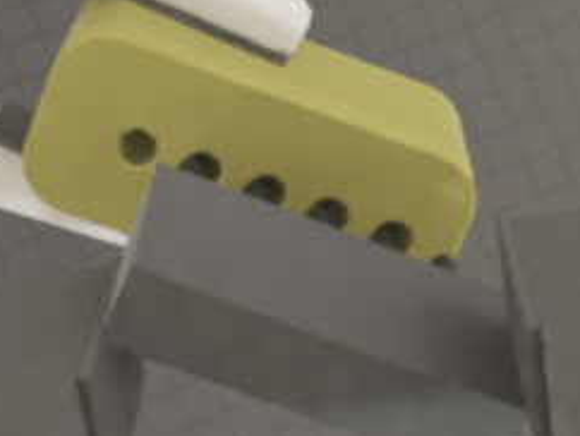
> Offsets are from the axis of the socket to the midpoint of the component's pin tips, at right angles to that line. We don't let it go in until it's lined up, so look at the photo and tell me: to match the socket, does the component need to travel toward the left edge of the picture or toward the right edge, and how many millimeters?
Toward the left edge, 6 mm
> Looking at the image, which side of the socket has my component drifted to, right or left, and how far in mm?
Right, 6 mm
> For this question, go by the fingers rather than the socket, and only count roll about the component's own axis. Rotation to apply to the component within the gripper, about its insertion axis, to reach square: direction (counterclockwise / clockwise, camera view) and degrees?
counterclockwise, 30°
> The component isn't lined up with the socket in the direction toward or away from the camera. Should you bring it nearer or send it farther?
Nearer
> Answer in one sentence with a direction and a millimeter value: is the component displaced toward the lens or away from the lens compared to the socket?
It is displaced 3 mm away from the lens.
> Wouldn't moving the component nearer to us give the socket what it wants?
Yes
